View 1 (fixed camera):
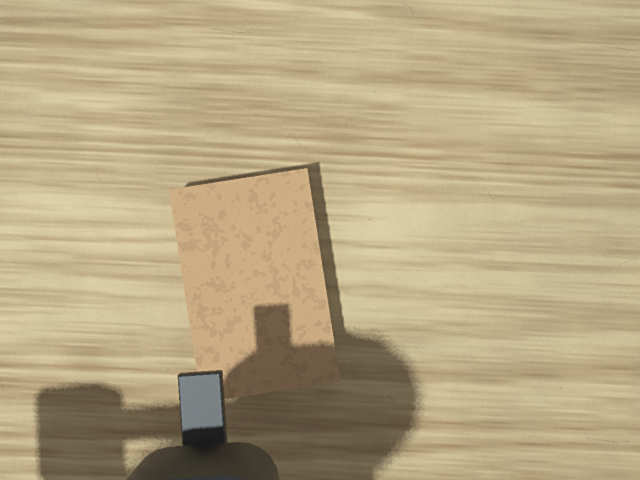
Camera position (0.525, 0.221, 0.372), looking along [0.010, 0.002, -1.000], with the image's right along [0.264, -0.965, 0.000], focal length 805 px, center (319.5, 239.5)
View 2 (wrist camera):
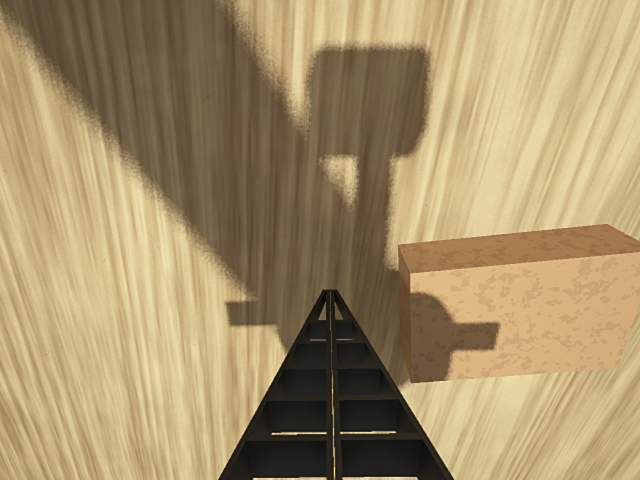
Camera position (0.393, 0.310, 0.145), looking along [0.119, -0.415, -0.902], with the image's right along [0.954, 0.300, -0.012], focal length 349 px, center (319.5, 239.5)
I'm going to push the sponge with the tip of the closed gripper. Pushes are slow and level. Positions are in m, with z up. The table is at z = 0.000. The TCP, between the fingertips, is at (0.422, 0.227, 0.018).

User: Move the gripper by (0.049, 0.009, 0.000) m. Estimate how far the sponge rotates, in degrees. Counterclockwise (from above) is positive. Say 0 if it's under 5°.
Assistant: 0
